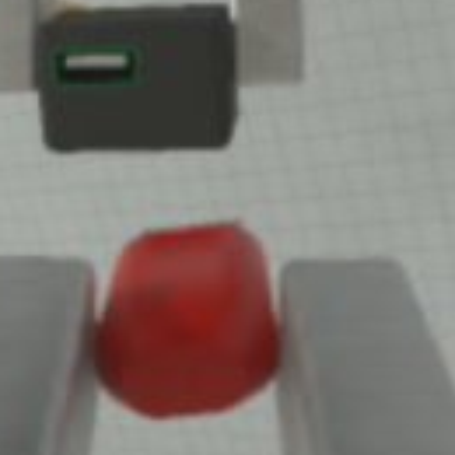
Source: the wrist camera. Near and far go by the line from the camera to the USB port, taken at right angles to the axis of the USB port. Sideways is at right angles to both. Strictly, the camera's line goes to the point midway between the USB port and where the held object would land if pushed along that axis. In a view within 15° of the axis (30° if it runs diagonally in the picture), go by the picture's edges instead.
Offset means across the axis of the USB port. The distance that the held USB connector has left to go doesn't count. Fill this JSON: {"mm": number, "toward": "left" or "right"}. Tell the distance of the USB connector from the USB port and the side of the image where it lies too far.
{"mm": 23, "toward": "right"}
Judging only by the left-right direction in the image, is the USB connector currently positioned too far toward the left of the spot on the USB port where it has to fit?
No
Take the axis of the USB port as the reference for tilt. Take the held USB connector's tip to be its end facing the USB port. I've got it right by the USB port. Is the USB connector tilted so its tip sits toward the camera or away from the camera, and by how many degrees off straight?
Tip away from the camera, 8°
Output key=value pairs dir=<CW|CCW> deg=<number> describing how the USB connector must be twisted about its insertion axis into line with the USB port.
dir=CW deg=4
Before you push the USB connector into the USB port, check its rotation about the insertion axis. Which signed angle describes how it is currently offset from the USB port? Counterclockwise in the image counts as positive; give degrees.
+4°
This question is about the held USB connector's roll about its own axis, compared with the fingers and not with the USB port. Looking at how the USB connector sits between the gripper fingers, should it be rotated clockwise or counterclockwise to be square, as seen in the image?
Clockwise
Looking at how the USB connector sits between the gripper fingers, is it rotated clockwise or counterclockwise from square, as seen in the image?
Counterclockwise
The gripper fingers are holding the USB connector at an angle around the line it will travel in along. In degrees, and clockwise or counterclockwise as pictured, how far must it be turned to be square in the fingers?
8 degrees, clockwise
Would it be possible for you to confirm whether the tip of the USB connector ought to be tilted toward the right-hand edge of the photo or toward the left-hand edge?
It ought to be tilted toward the right-hand edge.
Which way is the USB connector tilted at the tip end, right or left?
Left
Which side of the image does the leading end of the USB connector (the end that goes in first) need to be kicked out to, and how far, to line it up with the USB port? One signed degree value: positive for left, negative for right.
-2°
